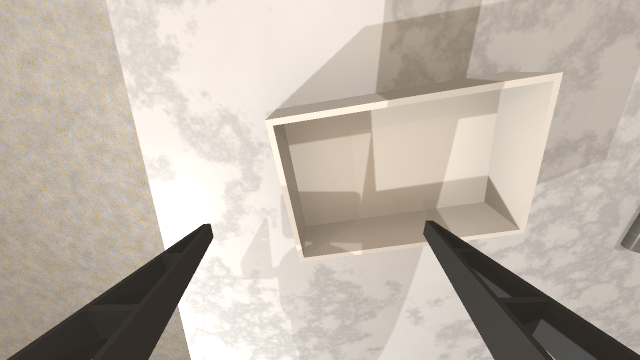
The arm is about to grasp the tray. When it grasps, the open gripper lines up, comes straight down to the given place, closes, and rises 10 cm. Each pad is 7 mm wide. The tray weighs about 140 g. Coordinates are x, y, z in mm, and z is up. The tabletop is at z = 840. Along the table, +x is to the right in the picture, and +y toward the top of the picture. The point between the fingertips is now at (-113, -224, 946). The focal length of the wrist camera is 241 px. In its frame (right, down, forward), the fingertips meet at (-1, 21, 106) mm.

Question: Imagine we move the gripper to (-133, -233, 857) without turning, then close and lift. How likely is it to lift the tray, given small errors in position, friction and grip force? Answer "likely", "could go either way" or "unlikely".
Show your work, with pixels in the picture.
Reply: Open fingertips: (233, 171) and (350, 169)
Their height above the table: 17 mm
Way in: clear.
The fingers overlap it by 29 mm from their tips.
Width at the pads: 5 mm
Once gripped, the pads press on it head-on.
Weight: about 140 g
Center of mass: (396, 167), 86 mm horizontally from the middle of where it's gripped
The pads can hold that.
Answer: likely

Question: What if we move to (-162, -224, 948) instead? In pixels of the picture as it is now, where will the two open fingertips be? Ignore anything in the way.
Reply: (94, 233) and (312, 230)

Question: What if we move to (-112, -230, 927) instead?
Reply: (230, 217) and (408, 214)
